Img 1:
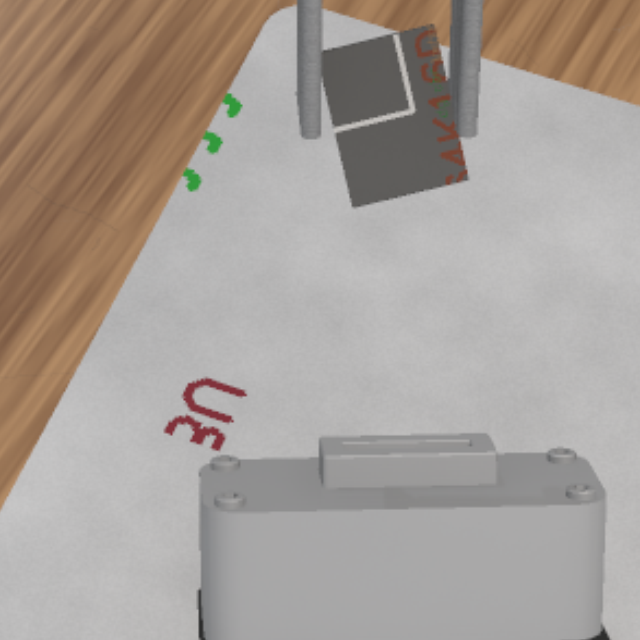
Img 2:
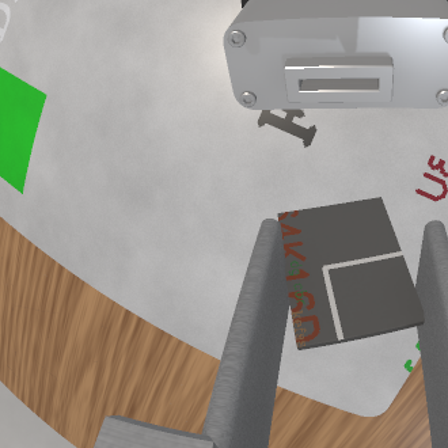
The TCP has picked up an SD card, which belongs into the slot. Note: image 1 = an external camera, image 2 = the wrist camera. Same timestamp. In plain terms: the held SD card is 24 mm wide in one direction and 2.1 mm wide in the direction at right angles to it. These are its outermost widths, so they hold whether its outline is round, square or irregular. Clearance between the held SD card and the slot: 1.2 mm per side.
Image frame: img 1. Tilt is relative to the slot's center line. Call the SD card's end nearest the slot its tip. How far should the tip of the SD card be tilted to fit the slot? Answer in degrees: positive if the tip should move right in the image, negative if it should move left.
-13°
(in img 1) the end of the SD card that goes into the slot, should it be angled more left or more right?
left
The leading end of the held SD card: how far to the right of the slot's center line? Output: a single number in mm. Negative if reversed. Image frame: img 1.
+0.1
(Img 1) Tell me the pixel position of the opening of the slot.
[407, 444]
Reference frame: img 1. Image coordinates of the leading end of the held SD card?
[410, 193]
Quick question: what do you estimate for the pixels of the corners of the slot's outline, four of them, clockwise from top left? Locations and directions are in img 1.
[342, 442], [469, 439], [471, 446], [344, 448]
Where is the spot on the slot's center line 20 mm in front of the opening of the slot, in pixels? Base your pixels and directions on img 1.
[408, 351]
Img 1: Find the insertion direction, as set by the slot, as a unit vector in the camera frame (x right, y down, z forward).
[0.00, 0.95, 0.30]
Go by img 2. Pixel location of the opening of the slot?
[338, 85]
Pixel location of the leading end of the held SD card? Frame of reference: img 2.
[330, 207]
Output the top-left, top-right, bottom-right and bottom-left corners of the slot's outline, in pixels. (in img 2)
[298, 80], [379, 79], [378, 90], [300, 91]
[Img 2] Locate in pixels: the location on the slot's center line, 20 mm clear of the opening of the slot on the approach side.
[336, 120]
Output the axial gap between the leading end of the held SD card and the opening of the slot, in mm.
52.8 mm
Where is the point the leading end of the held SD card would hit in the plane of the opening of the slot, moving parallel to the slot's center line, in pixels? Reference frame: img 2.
[338, 87]
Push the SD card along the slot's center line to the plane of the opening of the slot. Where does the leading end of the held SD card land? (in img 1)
[407, 443]
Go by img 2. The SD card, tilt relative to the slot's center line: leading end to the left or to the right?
Left
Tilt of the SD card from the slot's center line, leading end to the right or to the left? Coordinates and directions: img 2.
Left
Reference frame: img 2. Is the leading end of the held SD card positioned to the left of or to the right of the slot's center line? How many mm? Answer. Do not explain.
Left, 0.1 mm
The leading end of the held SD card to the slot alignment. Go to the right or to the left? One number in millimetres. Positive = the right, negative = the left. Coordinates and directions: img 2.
+0.1
